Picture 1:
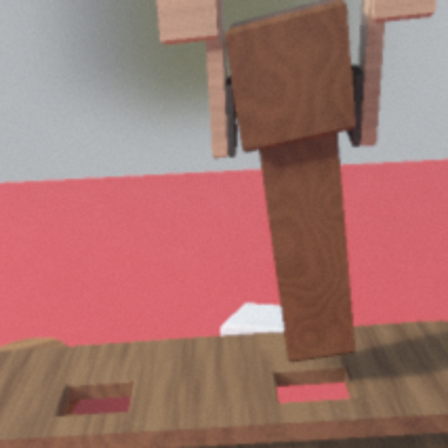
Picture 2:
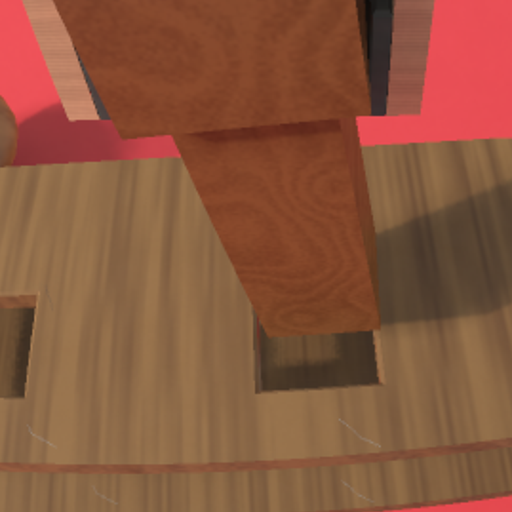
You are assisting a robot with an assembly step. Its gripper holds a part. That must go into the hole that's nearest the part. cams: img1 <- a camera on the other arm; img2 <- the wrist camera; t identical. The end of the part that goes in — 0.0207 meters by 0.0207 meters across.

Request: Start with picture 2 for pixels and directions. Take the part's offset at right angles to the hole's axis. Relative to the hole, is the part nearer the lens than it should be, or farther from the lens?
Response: Farther

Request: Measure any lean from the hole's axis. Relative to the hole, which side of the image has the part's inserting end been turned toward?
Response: Right

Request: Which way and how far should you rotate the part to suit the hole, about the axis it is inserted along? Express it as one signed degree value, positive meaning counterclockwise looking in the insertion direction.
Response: +3°

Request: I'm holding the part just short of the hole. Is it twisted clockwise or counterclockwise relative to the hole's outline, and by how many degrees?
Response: Clockwise, 3 degrees.

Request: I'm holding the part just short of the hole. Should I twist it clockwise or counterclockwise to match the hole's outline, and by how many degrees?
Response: Counterclockwise, 3 degrees.

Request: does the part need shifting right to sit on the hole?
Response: no

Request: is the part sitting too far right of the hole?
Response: yes

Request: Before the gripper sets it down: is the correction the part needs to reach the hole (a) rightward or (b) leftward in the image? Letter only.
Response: b
